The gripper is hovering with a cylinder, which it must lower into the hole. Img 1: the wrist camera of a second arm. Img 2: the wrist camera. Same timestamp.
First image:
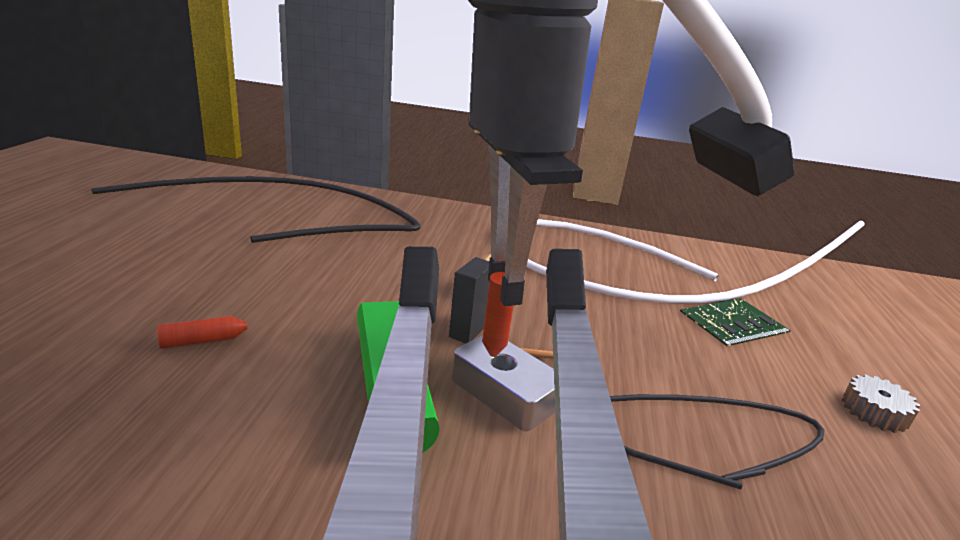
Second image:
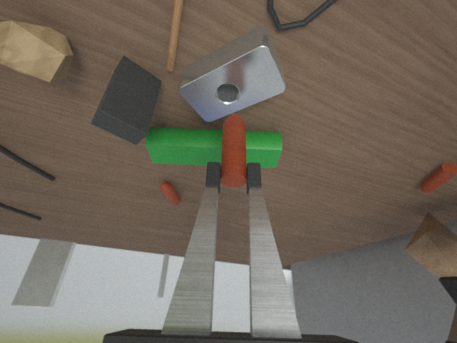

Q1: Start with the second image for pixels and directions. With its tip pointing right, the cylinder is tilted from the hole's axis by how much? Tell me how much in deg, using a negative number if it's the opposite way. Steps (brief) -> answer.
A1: Tip at (234, 115)
30 mm back along its center line: (233, 152)
If it were straight, that would be at (233, 152)
The difference has a component of 0.0 px left
At about 1.68 px/mm, that's 0.0 / 1.68 = 0.0 mm
Its rear end leans asin(0.0 / 30) = 0° that way
=> 0

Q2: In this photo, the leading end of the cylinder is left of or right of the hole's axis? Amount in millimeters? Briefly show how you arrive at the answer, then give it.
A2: Tip at (234, 115), hole at (227, 94)
Gap along the axis ≈ 9.8 mm
Pushed straight in, it lands at (234, 105)
Its miss has a component of 7.4 px right
Scale that way ≈ 1.5 px/mm
Offset = 7.4 / 1.5 = 4.9 mm
=> right, 4.9 mm

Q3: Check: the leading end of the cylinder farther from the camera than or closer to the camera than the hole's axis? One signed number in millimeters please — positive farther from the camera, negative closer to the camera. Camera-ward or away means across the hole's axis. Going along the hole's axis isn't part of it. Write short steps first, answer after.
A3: The second image: tip at (234, 115), hole at (227, 94)
The first image: tip at (493, 354), hole at (503, 361)
Let g be the gap along the axis, d the offset away from the second image's camera, and s the offset to the right in the second image
s ≈ 4.9 mm
In the second image it looks 13.2 mm out along the axis: 0.64 g + 0.77 d - 0.02 s = 13.2
In the first image it looks 3.2 mm out along the axis: 0.81 g - 0.23 d - 0.54 s = 3.2
Solving: g = 9.8 mm, d = 9.1 mm
=> 9.1
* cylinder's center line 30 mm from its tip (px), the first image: (499, 310)
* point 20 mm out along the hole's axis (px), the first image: (507, 333)
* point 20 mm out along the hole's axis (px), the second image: (226, 116)
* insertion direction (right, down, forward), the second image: [0.03, -0.85, 0.53]
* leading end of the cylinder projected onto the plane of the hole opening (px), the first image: (491, 368)

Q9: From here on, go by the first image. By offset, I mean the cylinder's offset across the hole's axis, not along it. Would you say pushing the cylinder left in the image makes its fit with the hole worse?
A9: Yes
